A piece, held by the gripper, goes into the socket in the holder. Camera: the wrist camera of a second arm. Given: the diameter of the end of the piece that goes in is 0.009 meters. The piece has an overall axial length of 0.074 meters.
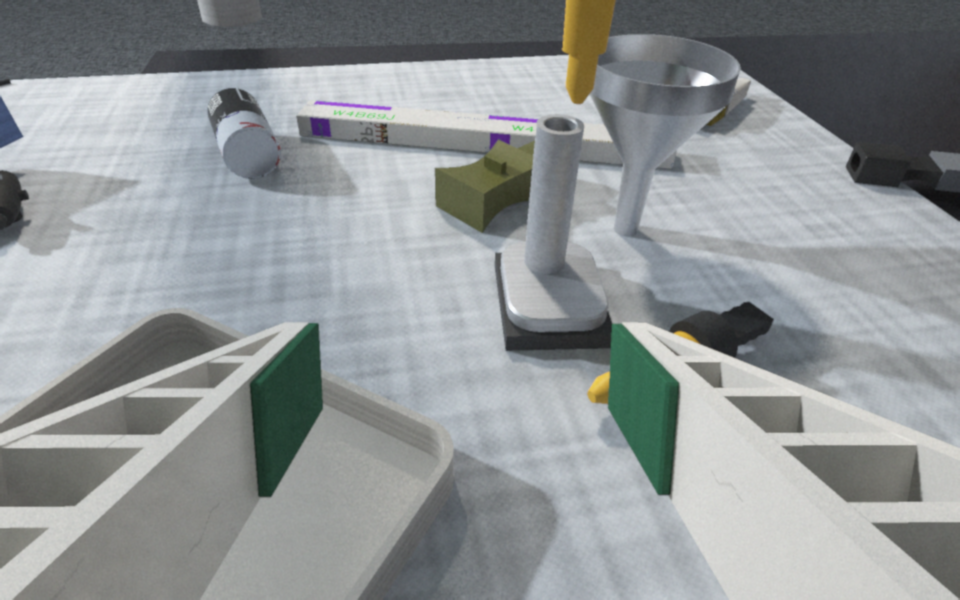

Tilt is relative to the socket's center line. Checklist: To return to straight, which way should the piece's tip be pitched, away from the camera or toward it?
The tip should be pitched 3° toward the camera.
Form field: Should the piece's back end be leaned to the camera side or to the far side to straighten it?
The back end should be leaned 3° to the far side.
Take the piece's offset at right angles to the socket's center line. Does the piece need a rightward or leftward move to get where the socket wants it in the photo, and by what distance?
Leftward, 4.4 mm
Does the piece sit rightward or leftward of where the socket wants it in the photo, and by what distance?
Rightward, 4.4 mm
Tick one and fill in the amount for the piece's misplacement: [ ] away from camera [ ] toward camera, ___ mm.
Away from camera, 8.9 mm
